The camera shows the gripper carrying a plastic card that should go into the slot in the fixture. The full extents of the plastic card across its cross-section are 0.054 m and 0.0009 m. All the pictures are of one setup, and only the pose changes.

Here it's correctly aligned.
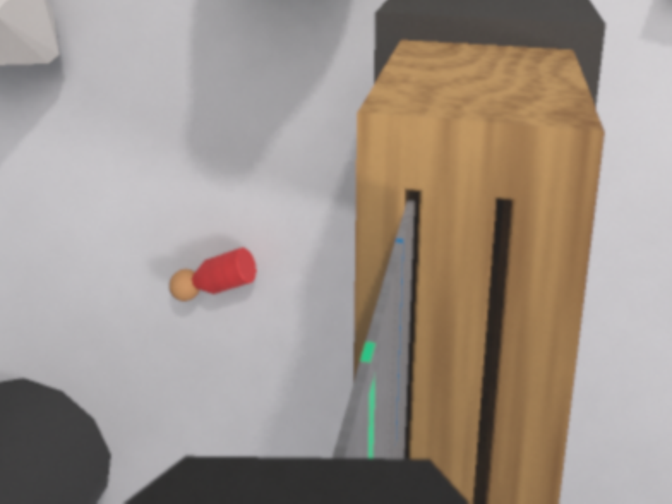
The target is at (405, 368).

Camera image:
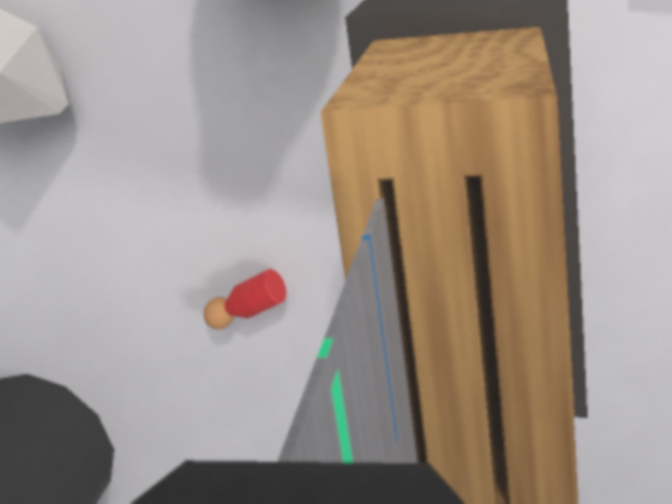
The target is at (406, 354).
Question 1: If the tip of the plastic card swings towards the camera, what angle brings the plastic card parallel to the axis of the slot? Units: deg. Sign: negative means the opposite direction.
0
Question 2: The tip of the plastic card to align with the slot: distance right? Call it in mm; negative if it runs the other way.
0.0
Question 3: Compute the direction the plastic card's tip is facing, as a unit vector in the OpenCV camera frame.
[0.20, -0.29, 0.94]

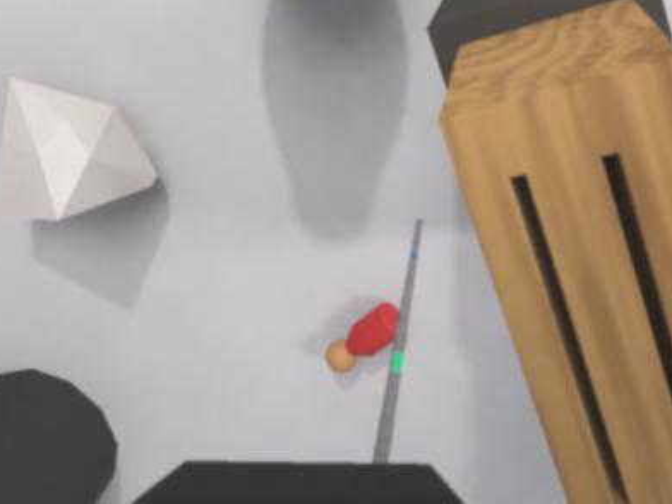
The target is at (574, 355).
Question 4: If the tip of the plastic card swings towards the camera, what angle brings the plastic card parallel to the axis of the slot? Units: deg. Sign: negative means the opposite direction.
3
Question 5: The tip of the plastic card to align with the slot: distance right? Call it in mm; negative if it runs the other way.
25.1
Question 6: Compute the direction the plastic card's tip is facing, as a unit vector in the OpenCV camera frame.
[0.16, -0.24, 0.96]

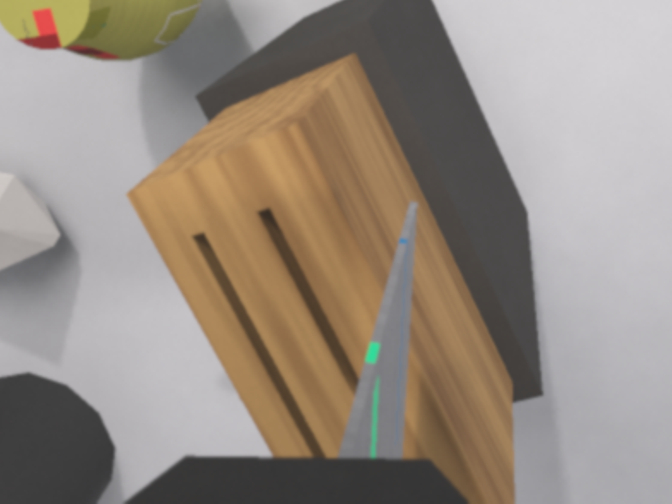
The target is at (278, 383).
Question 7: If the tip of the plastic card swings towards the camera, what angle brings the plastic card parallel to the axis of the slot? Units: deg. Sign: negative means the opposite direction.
0
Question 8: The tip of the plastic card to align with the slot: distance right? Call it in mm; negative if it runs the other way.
-17.3
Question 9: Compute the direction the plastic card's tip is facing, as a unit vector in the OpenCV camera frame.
[0.20, -0.28, 0.94]
